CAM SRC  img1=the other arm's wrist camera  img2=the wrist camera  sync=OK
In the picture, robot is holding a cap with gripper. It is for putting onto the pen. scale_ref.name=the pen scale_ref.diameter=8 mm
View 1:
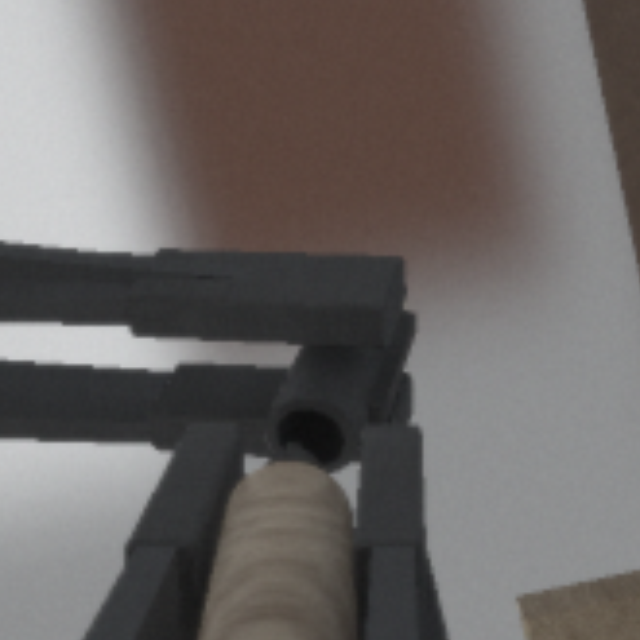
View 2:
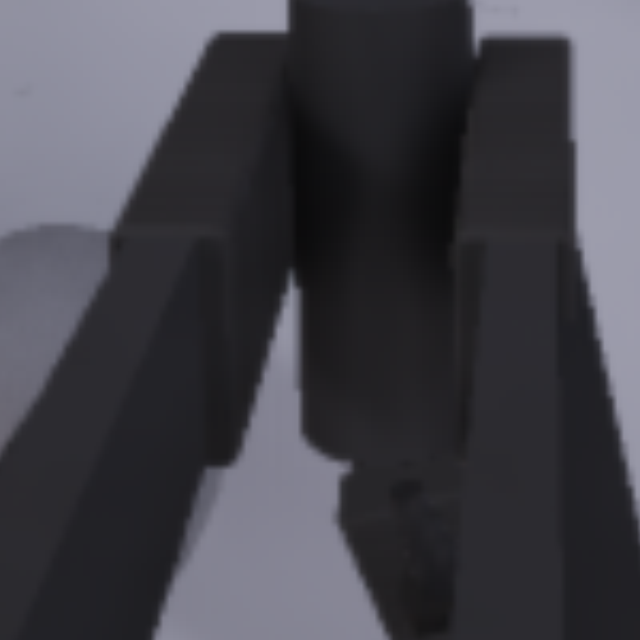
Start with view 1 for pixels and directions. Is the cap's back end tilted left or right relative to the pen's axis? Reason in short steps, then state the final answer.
Leading end at (310, 437)
20 mm back along its center line: (343, 358)
If it were straight, that would be at (312, 394)
The difference has a component of 27.7 px right
At about 6.93 px/mm, that's 27.7 / 6.93 = 4.0 mm
Its back end leans asin(4.0 / 20) = 12° that way, so its leading end points left
So: right
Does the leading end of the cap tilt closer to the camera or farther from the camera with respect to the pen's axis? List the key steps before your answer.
Leading end at (310, 437)
20 mm back along its center line: (343, 358)
If it were straight, that would be at (312, 394)
The difference has a component of 41.2 px closer to the camera
At about 6.67 px/mm, that's 41.2 / 6.67 = 6.2 mm
Its back end leans asin(6.2 / 20) = 18° that way, so its leading end points farther from the camera
So: farther
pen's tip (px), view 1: (295, 450)
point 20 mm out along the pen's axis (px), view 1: (299, 405)
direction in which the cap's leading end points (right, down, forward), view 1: [-0.19, 0.55, -0.82]
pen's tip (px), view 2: (404, 490)
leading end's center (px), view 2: (387, 427)
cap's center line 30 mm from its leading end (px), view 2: (380, 33)
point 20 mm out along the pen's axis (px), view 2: (313, 282)
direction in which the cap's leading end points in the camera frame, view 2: [-0.01, 0.96, 0.29]
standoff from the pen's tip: 4.5 mm
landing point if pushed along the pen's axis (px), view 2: (406, 472)
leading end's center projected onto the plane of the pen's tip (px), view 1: (310, 449)
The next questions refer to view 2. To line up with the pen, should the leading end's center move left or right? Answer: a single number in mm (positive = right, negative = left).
-0.7
